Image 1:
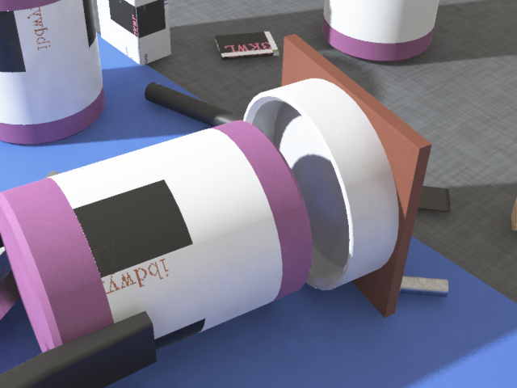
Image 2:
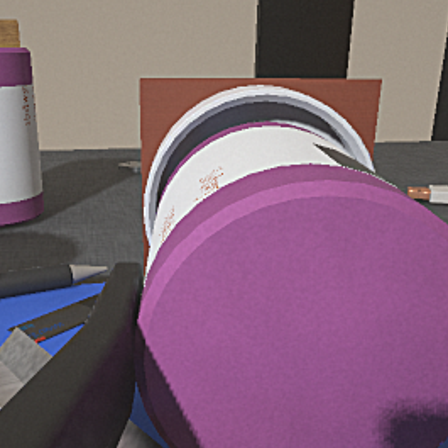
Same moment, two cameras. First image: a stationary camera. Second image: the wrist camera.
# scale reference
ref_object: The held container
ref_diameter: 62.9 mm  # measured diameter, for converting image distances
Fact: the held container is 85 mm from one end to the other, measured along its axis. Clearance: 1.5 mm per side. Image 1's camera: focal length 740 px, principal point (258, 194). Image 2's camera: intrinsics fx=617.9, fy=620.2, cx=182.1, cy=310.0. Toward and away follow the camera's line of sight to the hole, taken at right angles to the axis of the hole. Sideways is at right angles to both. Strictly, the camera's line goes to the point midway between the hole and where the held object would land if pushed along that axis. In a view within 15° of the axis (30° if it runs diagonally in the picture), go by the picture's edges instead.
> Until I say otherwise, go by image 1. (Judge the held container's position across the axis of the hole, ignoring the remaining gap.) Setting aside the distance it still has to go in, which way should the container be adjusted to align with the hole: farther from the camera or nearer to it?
Nearer
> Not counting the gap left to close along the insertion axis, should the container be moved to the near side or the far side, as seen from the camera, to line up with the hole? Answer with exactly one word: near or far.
near
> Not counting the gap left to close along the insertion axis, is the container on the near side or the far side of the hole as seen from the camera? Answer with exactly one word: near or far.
far
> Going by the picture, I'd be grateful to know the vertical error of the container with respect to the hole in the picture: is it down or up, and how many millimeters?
Down, 1 mm
